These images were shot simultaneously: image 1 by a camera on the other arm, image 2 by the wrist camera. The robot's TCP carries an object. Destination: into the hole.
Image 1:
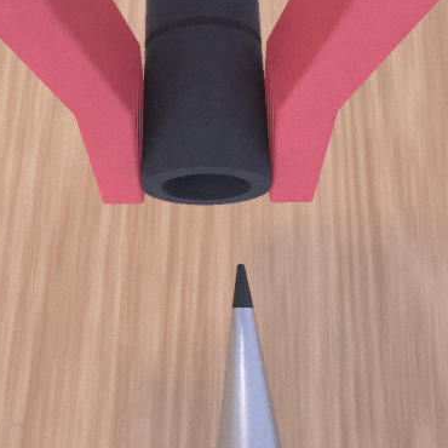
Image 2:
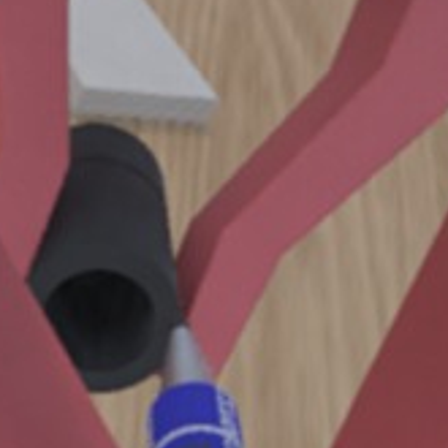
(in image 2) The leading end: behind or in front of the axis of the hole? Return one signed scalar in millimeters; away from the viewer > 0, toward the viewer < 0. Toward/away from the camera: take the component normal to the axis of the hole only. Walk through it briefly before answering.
Image 2: leading end at (178, 314), hole at (98, 322)
Image 1: leading end at (240, 264), hole at (206, 187)
Let g be the gap along the axis, d the offset away from image 2's camera, and s the offset to the right in image 2
s ≈ 11.1 mm
In image 2 it looks -0.7 mm out along the axis: 0.49 g + 0.87 d - 0.05 s = -0.7
In image 1 it looks 11.7 mm out along the axis: 0.96 g + 0.25 d - 0.14 s = 11.7
Solving: g = 16.2 mm, d = -9.3 mm
So: -9.3
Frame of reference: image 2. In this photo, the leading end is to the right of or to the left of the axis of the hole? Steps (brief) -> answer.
Leading end at (178, 314), hole at (98, 322)
Gap along the axis ≈ 16.3 mm
Pushed straight in, it lands at (171, 256)
Its miss has a component of 77.8 px to the right
Scale that way ≈ 7.01 px/mm
Offset = 77.8 / 7.01 = 11.1 mm
So: Right
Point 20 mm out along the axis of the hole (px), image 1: (208, 301)
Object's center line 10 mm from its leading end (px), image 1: (244, 334)
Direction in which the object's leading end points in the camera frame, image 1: [0.01, -0.90, 0.44]
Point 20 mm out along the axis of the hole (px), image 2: (101, 396)
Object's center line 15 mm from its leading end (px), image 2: (186, 374)
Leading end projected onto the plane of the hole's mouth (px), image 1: (236, 163)
